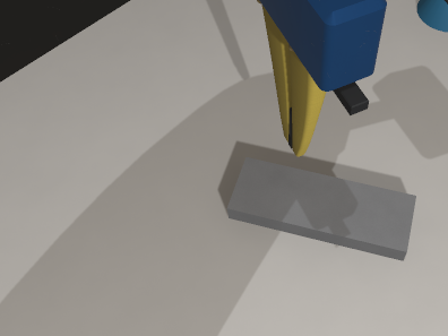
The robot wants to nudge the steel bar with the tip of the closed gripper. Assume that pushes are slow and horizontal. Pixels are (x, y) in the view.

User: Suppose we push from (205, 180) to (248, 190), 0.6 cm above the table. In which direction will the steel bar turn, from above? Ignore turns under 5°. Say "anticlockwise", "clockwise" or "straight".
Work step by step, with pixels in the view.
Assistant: In the view, it goes mostly right.
The center of mass is at (321, 207).
The push's line passes through the center of mass.
Pushing right, through the center of mass, slides it with almost no turn.
Answer: straight
